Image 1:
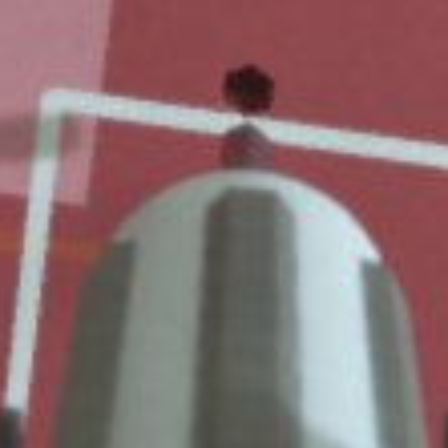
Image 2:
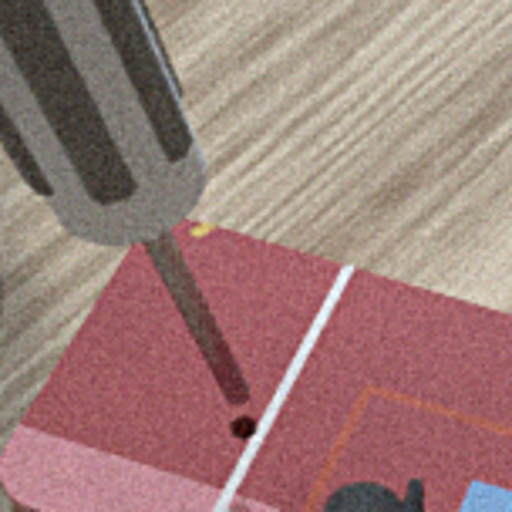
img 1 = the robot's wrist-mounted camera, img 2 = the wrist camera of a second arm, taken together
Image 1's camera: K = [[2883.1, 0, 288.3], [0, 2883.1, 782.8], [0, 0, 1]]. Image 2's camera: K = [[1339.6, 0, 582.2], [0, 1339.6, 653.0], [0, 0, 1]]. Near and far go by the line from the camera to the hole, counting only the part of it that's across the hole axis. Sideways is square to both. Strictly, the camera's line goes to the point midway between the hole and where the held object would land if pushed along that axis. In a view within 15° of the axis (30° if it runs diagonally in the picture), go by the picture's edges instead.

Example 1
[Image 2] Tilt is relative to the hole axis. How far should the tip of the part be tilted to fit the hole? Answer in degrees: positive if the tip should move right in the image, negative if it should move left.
-5.5°

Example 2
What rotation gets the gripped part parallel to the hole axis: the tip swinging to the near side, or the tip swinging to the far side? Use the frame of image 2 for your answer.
far side

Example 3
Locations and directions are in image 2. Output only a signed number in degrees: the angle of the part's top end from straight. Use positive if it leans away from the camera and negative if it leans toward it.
2.8

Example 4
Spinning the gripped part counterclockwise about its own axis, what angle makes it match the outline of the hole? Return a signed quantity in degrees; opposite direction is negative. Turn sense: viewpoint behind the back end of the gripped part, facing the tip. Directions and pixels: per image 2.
3.1

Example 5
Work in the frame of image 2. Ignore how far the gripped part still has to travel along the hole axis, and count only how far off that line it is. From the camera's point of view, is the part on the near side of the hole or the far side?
The near side.

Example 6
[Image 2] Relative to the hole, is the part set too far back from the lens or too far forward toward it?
Too far forward toward the lens, 0.7 mm.

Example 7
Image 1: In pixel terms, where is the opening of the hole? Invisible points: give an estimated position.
[246, 92]

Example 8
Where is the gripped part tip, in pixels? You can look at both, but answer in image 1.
[245, 145]

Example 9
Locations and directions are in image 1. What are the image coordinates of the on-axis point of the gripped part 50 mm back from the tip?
[239, 371]

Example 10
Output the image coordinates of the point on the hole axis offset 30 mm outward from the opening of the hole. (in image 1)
[247, 249]

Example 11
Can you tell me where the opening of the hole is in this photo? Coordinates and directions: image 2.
[243, 427]

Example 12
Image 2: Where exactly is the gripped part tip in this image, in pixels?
[239, 396]

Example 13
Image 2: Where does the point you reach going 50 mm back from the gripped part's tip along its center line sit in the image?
[97, 120]

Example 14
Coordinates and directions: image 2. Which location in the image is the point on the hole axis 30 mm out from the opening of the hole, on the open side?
[196, 293]

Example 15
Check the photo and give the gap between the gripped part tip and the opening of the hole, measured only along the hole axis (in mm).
8.2 mm

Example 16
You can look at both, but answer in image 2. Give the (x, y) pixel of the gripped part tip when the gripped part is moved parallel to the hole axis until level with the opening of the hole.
[250, 429]

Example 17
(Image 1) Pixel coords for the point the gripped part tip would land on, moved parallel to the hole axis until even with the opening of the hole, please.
[244, 106]
